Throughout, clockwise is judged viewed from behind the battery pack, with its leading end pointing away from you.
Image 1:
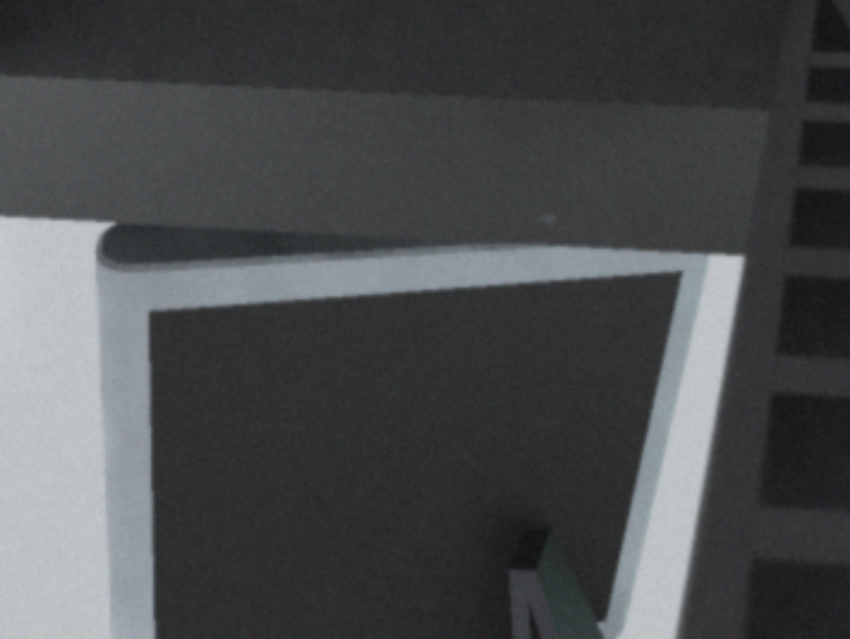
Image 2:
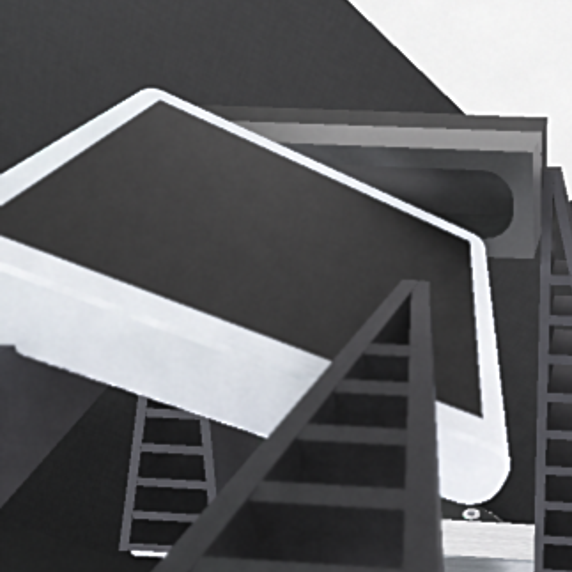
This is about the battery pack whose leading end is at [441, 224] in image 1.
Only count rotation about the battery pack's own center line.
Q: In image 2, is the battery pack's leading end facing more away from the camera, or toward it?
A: away
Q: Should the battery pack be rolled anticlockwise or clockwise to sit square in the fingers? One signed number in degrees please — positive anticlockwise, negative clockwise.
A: 28
